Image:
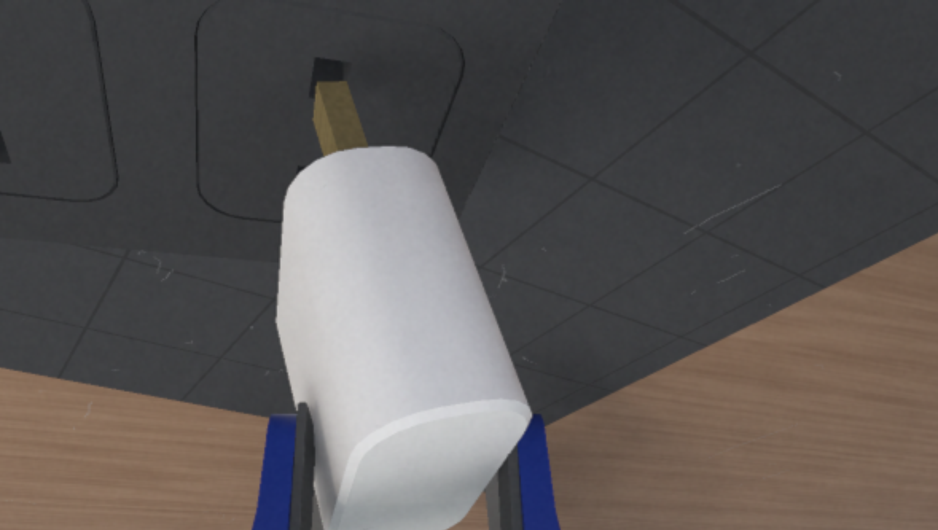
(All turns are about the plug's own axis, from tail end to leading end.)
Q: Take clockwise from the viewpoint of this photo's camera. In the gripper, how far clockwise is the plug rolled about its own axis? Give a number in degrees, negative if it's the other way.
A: +10.8
